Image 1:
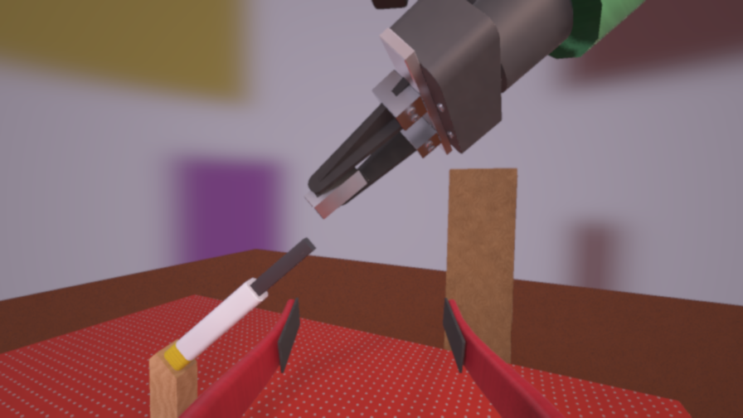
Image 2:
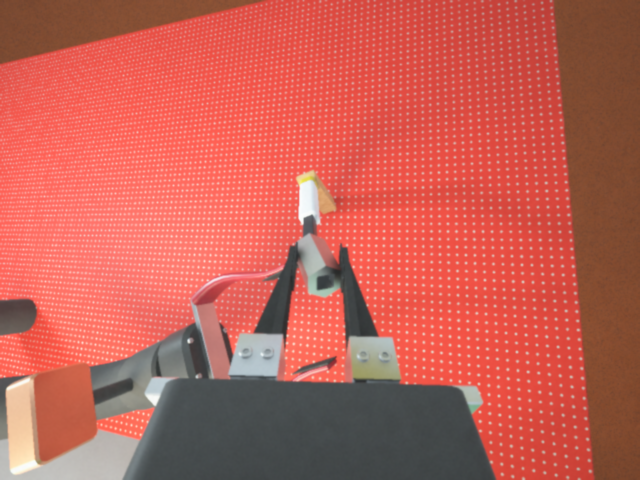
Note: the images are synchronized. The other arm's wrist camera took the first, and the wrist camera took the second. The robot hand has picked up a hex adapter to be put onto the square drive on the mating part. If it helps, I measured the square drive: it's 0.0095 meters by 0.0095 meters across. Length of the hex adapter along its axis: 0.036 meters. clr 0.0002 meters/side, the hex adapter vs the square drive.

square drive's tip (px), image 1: [309, 243]
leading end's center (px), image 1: [313, 208]
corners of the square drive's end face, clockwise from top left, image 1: [302, 239], [307, 236], [316, 248], [312, 250]
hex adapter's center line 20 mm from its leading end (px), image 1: [337, 188]
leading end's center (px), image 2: [309, 247]
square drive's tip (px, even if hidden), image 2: [310, 252]
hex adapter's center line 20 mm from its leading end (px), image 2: [317, 265]
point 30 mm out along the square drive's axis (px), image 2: [311, 282]
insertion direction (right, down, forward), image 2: [-0.05, -0.60, 0.80]
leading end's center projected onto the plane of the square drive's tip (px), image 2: [309, 234]
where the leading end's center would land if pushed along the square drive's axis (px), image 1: [296, 223]
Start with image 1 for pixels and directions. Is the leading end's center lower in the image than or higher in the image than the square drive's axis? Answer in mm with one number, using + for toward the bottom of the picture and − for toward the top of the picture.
-15
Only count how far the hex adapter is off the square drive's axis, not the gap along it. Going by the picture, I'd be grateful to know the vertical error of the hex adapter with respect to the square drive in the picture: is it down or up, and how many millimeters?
Up, 15 mm
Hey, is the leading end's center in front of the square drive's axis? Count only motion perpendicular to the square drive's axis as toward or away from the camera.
no
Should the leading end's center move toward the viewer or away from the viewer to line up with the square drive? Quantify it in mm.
7 mm toward
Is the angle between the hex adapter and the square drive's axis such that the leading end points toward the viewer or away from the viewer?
toward
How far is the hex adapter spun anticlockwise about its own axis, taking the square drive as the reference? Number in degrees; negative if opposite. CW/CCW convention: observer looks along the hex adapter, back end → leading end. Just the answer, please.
-24
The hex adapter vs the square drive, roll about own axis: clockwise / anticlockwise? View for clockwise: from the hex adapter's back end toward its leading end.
clockwise
